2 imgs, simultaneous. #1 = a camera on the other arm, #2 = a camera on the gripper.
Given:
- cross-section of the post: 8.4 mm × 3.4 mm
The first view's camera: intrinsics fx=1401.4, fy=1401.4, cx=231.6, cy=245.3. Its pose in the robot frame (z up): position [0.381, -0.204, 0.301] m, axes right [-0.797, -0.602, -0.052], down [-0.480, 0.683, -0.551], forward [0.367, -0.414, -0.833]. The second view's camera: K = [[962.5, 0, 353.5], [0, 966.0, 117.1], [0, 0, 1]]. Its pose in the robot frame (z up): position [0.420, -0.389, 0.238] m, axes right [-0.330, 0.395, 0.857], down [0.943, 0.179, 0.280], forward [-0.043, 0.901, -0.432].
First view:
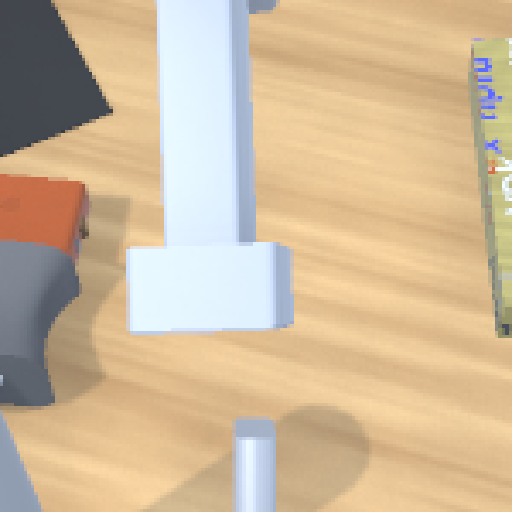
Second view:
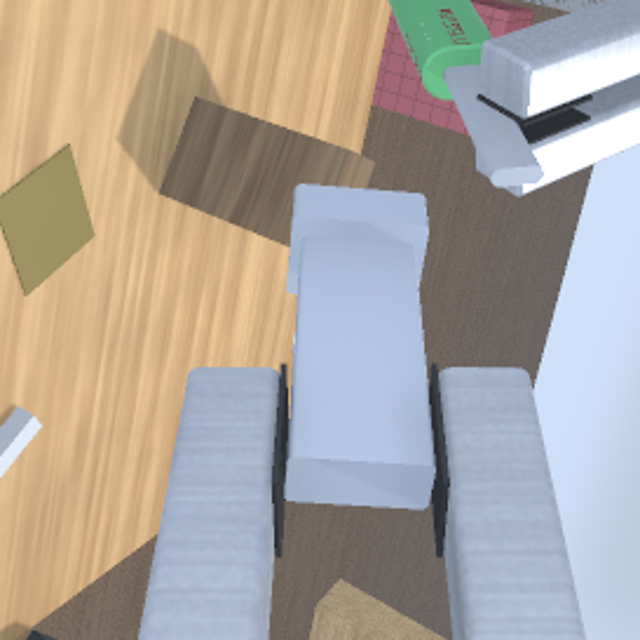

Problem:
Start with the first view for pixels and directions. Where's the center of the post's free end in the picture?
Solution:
(254, 427)
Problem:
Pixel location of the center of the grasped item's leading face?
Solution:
(215, 329)
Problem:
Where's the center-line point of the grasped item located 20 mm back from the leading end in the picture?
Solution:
(208, 129)
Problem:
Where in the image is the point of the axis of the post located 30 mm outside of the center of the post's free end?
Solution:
(255, 55)
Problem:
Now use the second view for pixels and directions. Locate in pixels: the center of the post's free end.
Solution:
(517, 176)
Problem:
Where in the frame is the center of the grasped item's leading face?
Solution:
(355, 226)
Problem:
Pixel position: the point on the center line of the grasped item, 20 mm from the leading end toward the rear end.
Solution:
(357, 318)
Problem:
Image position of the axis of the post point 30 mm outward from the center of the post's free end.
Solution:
(582, 301)
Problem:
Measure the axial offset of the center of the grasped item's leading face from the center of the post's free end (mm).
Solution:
4.3
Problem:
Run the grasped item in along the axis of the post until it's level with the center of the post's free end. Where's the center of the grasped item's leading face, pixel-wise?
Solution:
(352, 209)
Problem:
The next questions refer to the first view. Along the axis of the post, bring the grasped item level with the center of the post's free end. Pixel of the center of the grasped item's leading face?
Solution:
(216, 372)
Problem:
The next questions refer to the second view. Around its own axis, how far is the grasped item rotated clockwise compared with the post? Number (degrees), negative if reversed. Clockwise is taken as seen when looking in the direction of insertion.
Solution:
+6.9
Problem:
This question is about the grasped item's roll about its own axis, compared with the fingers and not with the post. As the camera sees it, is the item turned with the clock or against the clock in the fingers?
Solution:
with
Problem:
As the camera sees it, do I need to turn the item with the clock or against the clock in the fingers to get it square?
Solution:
against
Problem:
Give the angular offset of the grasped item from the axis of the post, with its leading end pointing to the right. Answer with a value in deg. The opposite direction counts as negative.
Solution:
+7.2
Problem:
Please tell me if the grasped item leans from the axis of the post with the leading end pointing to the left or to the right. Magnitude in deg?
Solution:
7.2 deg right
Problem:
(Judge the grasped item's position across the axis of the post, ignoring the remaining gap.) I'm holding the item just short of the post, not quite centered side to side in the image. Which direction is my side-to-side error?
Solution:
Leftward.
